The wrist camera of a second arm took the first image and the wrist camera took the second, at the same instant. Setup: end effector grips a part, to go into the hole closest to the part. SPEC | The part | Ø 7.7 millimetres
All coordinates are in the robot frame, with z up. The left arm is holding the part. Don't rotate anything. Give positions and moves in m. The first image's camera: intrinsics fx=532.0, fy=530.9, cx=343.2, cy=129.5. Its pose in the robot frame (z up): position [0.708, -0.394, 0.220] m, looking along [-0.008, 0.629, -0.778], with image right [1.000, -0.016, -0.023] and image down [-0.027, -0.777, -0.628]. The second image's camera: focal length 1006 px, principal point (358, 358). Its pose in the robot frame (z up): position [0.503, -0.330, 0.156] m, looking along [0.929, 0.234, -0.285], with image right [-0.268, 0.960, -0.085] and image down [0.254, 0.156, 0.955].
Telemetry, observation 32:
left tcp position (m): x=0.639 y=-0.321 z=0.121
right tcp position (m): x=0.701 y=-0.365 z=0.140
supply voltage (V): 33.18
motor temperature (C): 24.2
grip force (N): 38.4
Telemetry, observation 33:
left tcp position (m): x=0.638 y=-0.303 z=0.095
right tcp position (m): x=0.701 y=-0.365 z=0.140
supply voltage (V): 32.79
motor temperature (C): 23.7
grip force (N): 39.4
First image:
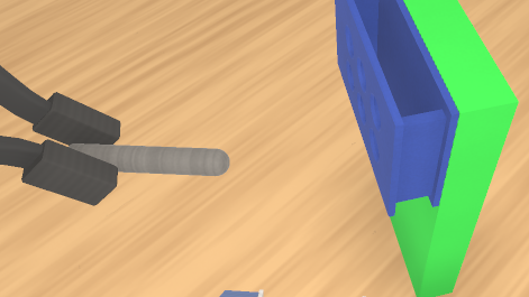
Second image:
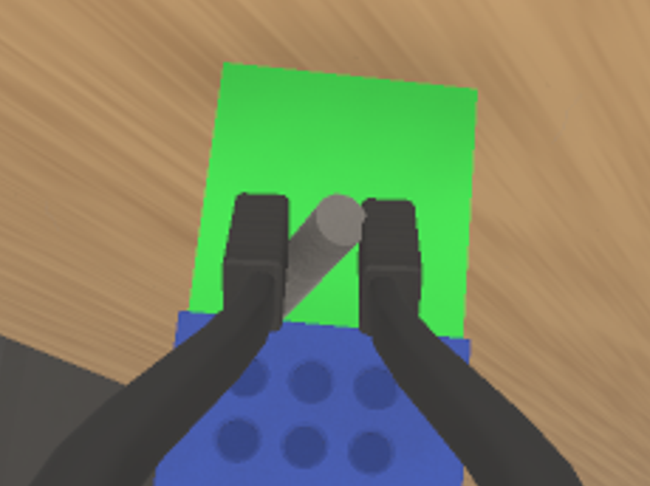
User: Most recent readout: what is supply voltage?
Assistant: 32.79 V

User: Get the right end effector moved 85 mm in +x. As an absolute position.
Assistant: x=0.786 y=-0.365 z=0.140

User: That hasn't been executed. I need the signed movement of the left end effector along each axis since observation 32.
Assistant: x=-0.001 y=0.018 z=-0.026
